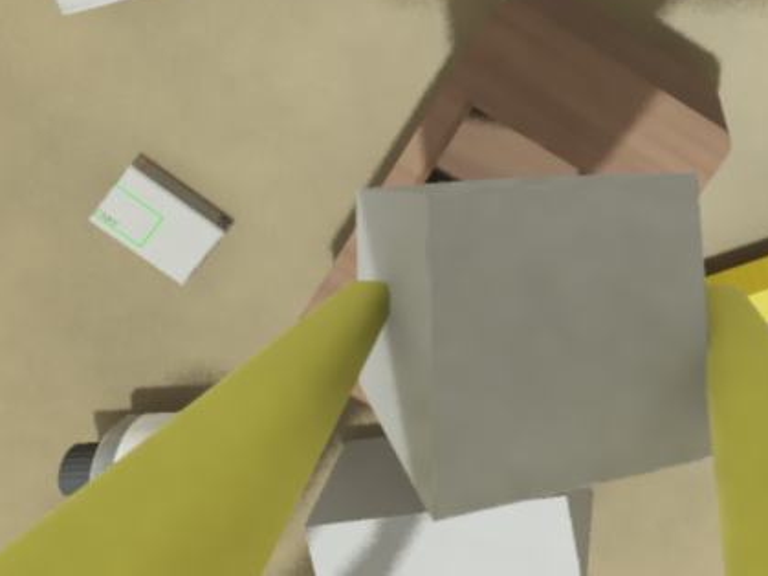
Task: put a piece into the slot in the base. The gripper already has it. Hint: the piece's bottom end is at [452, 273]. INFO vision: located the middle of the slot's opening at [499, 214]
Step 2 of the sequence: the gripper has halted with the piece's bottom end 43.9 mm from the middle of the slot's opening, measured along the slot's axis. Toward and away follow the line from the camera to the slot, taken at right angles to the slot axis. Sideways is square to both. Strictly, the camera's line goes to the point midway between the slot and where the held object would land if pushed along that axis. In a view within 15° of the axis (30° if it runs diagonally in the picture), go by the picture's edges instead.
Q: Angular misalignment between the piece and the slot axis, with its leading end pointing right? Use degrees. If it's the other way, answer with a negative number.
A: -14
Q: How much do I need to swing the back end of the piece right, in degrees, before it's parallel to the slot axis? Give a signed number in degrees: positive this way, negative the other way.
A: -14
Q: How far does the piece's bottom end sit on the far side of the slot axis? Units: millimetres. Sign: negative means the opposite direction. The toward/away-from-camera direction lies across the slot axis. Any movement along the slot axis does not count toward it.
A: -7.2
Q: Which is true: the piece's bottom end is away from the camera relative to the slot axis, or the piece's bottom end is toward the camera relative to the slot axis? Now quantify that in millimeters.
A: Toward, 7.2 mm
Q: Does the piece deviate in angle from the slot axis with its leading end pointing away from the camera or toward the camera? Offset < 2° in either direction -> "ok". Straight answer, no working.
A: Away
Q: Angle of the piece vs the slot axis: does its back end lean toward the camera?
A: Yes
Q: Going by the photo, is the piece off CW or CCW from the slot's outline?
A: It's off 32° CCW.
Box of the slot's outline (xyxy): [390, 108, 610, 314]
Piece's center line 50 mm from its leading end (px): [528, 308]
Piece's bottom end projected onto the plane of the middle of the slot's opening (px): [492, 181]
